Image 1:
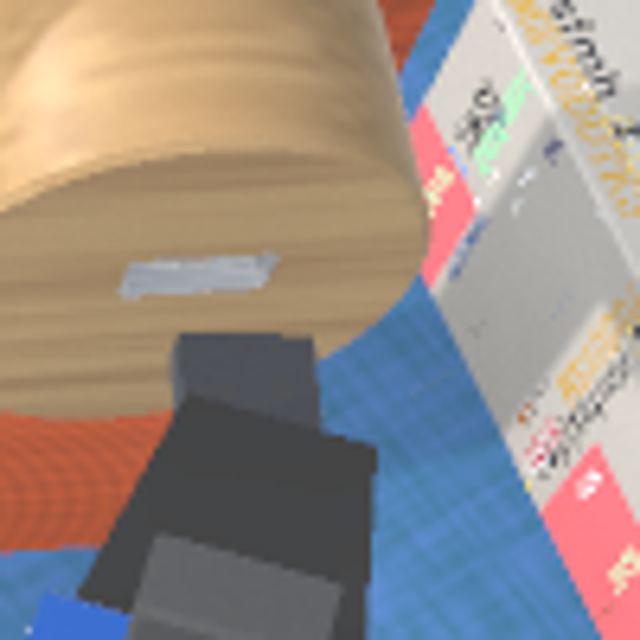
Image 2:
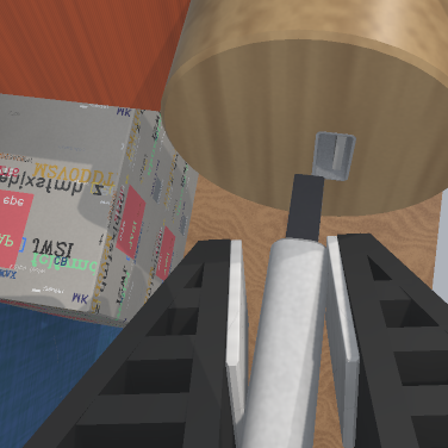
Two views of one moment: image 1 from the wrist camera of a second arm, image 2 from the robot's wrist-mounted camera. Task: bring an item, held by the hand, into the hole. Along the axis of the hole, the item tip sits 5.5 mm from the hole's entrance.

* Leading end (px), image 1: (240,344)
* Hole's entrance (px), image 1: (197,275)
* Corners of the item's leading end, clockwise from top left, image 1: (178,330), (314,333), (302,359), (168,356)
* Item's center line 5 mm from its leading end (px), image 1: (245,395)
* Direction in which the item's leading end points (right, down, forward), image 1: [0.00, -0.92, 0.39]
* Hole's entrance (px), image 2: (332,157)
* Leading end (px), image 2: (308,197)
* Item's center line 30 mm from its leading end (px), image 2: (284,390)
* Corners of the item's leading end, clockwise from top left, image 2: (294,172), (324,175), (320,219), (293,216)
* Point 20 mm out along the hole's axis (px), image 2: (319,278)
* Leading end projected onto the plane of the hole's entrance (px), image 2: (311,167)
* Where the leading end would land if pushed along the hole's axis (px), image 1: (230,290)
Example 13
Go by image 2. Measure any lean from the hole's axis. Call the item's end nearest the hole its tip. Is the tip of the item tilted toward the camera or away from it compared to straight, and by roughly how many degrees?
Away from the camera, 6°
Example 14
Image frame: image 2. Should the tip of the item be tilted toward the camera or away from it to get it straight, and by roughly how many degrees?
Toward the camera, 6°
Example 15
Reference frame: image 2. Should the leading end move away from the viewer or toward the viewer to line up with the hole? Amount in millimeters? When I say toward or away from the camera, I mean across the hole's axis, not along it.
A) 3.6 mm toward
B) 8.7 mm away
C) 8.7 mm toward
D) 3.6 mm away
A
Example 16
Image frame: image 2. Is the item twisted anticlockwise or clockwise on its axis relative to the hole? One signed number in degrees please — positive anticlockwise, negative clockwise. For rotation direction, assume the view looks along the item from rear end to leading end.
1
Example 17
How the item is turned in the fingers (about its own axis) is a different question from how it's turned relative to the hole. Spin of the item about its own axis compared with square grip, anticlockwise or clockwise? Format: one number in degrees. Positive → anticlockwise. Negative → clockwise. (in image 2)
-1
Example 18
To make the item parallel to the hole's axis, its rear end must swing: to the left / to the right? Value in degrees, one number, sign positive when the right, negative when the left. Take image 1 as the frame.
6
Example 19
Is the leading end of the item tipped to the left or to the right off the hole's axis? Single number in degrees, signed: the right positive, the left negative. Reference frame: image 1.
6
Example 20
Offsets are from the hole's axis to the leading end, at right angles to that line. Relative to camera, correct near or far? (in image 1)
Near
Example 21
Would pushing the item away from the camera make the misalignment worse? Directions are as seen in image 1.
Yes
